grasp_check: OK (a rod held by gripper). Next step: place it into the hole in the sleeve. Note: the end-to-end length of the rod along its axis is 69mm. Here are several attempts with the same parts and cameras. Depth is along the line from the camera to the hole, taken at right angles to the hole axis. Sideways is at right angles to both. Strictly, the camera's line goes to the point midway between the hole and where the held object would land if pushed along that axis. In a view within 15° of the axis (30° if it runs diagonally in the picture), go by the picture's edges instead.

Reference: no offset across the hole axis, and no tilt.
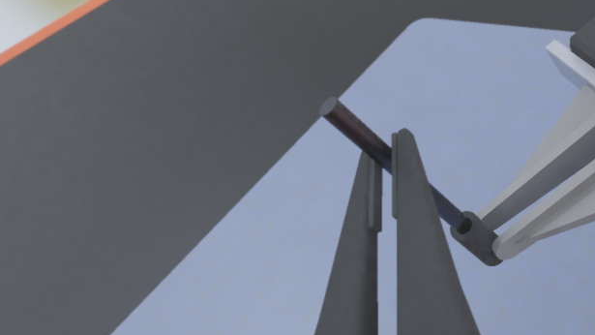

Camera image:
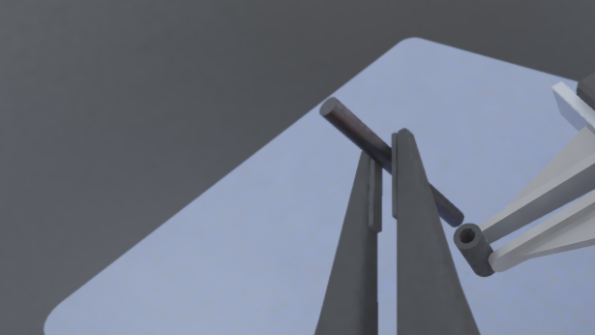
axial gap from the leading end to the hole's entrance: 21.5 mm

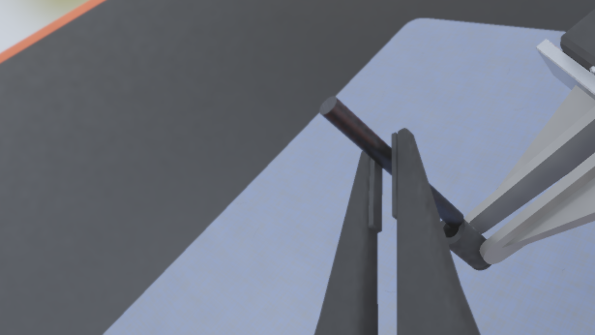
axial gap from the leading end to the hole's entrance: 0.2 mm

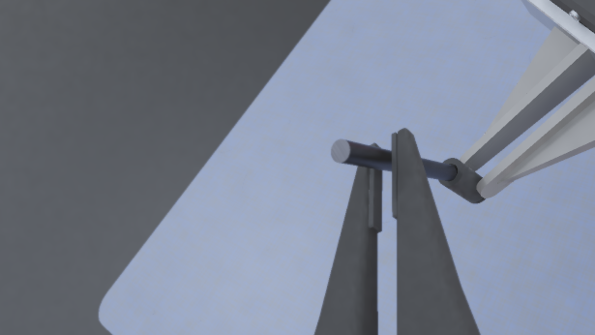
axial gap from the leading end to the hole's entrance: 1.9 mm

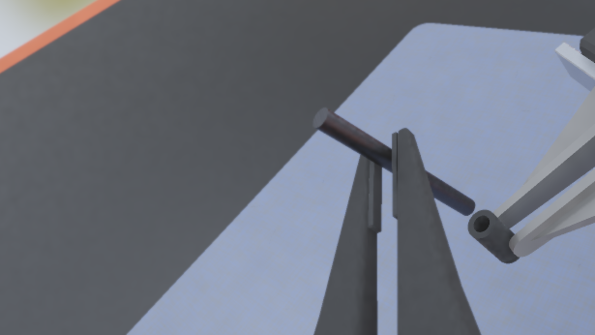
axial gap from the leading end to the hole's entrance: 12.3 mm

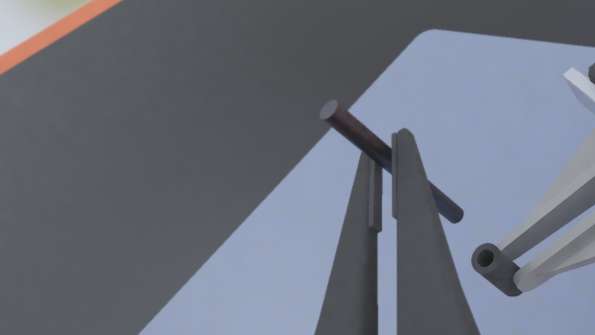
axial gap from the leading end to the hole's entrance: 17.2 mm

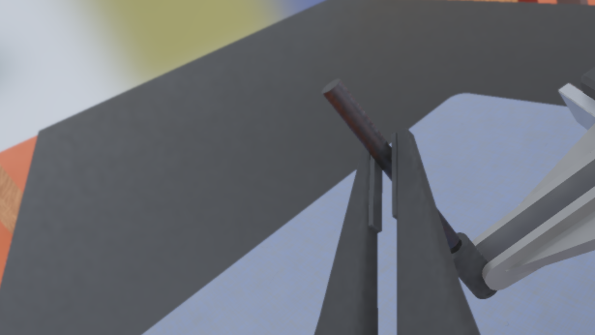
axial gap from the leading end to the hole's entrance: 4.7 mm

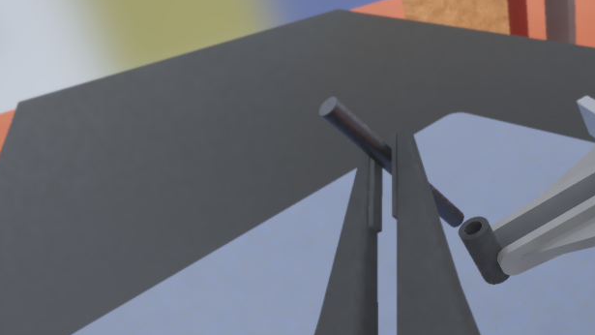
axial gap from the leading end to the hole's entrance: 6.9 mm
